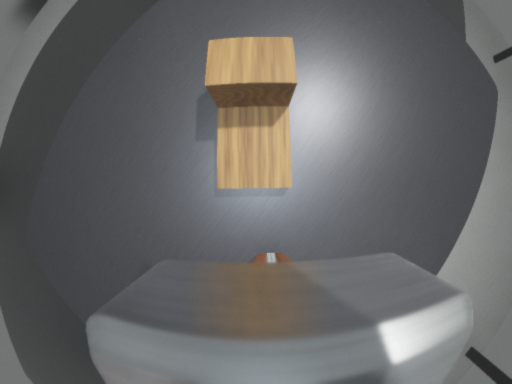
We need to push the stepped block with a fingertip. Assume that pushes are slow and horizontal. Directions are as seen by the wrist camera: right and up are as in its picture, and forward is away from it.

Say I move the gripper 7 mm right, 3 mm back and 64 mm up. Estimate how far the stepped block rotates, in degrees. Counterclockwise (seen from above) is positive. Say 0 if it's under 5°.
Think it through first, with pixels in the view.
The push goes from (270, 258) to (282, 159).
In the view, it goes mostly up.
The center of mass is at (252, 100). Projected to the push's height, it's at (253, 105).
The push's line passes right of the center of mass.
Pushing up, right of the center of mass, turns it counterclockwise.
Answer: 7
